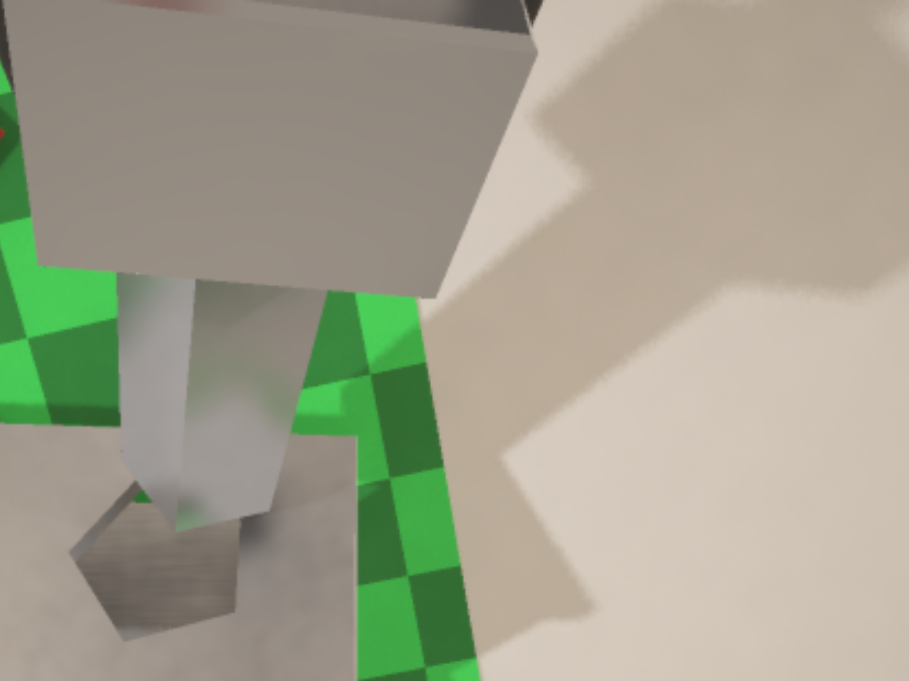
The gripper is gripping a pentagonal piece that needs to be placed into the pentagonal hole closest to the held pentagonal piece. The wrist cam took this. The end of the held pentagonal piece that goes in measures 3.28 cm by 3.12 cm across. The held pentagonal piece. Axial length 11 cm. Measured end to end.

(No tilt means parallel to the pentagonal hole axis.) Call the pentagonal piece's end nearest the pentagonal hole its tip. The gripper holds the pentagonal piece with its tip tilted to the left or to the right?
The tip is tilted to the left.

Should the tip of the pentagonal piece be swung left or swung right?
It should be swung right.

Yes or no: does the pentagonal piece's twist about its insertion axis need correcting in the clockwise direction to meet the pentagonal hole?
Yes

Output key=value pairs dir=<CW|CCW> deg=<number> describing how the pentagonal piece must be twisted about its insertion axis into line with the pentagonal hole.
dir=CW deg=2

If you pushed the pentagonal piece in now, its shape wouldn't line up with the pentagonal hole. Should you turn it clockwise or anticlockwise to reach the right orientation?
Turn it clockwise.

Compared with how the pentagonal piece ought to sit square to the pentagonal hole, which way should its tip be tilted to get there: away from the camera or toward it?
Away from the camera

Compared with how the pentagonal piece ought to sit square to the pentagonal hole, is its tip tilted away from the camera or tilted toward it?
Toward it

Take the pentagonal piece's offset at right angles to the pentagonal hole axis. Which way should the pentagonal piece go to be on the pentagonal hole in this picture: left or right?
left

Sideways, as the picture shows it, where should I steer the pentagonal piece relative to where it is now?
Further left

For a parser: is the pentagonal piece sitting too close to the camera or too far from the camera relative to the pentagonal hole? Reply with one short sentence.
It is too far from the camera.
